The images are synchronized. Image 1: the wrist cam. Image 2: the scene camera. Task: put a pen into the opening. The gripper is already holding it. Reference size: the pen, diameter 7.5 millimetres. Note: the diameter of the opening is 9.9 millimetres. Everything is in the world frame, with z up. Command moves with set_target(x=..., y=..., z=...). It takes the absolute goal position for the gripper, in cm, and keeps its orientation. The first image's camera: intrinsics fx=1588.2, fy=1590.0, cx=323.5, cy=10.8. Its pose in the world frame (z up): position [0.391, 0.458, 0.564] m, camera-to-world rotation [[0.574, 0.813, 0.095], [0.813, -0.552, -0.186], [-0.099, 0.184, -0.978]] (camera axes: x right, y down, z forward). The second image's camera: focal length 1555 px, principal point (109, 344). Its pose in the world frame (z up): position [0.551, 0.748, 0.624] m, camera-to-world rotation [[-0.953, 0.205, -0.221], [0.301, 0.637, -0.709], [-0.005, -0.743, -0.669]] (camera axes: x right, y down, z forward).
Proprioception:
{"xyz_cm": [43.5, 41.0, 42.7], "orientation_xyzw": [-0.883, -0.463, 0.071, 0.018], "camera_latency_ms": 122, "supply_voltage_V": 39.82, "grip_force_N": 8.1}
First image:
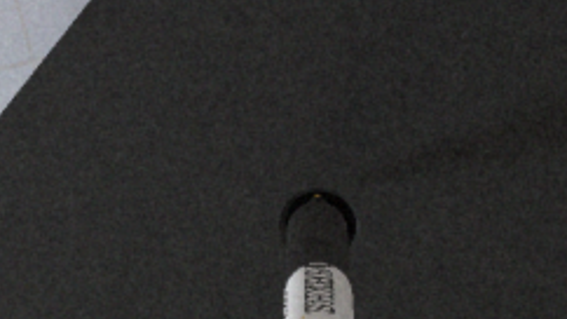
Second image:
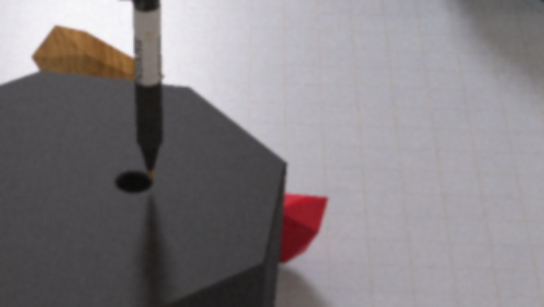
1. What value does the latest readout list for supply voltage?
39.82 V
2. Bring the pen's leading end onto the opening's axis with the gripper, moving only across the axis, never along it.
set_target(x=43.9, y=40.7, z=42.7)
